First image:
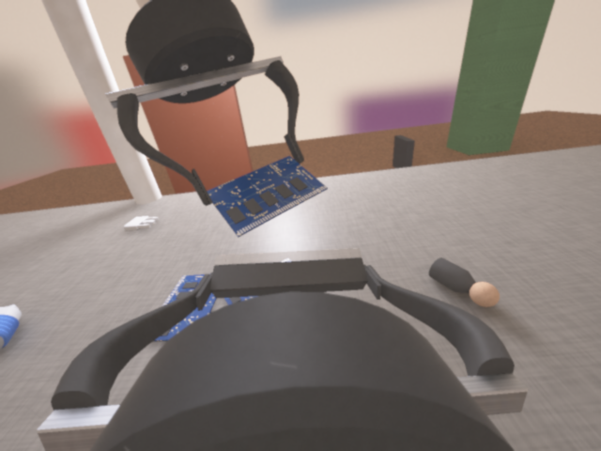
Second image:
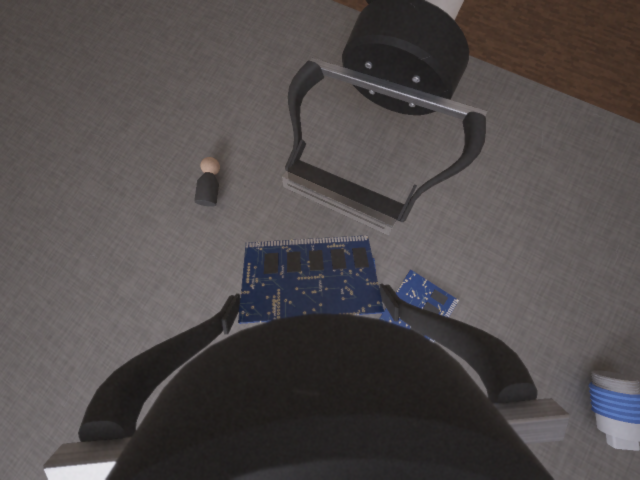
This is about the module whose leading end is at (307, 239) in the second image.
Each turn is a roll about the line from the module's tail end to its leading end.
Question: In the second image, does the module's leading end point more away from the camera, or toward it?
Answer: away
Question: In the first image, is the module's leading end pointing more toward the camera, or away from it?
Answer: toward
